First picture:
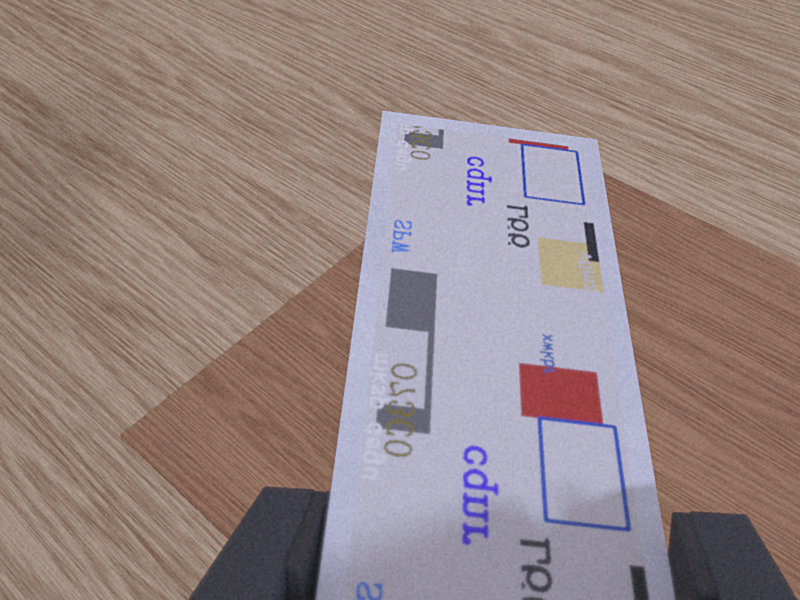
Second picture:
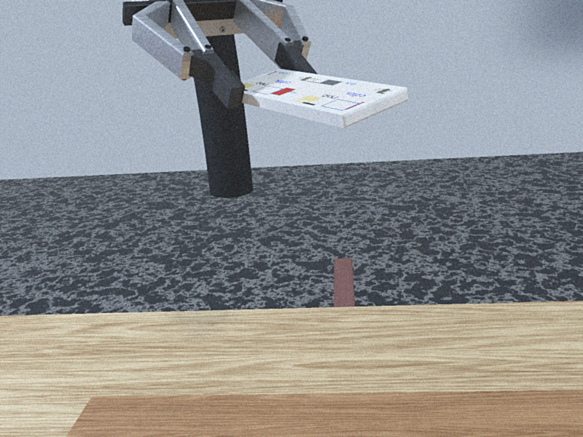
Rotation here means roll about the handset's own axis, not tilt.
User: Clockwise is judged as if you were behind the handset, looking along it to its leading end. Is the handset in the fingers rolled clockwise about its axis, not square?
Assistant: Yes
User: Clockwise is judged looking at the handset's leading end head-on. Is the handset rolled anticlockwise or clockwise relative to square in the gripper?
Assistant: Anticlockwise
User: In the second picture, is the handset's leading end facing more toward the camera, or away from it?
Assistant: Toward
